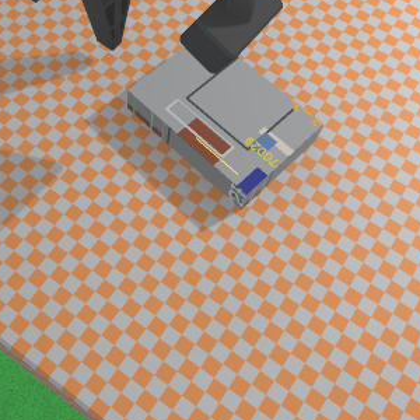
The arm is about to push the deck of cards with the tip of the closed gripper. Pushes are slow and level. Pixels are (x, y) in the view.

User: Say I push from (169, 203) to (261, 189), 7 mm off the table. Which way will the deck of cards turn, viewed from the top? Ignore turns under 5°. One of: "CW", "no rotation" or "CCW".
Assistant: CCW
